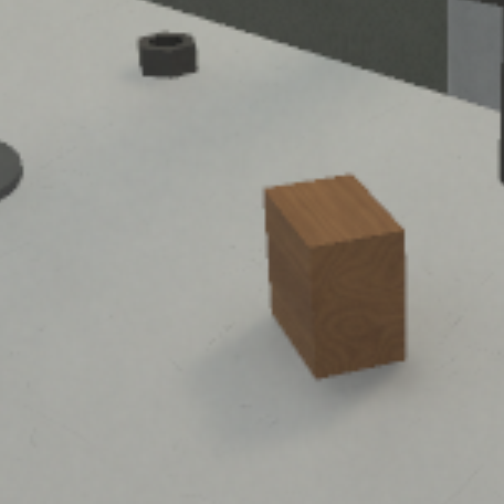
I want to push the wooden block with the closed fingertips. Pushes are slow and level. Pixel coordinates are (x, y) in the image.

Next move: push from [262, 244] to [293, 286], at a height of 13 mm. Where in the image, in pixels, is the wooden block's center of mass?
[334, 273]

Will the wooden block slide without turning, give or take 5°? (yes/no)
no
